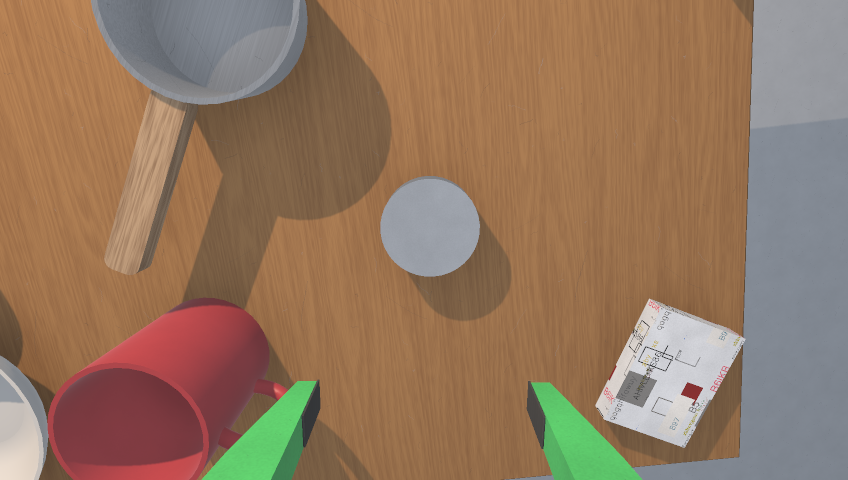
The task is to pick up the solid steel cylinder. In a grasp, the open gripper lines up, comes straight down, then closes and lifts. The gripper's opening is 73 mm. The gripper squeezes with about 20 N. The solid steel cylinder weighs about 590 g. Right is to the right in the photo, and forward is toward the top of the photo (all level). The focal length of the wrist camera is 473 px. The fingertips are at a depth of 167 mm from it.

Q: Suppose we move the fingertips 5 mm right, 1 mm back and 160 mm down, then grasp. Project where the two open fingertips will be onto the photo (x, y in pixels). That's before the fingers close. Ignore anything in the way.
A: (378, 271) and (484, 271)

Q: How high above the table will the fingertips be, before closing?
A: 14 mm

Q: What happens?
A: It slips out as the fingers close.

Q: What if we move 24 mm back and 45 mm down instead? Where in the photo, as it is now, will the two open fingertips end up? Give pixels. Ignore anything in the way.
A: (344, 388) and (503, 389)

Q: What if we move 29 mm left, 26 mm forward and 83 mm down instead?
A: (296, 262) and (438, 263)
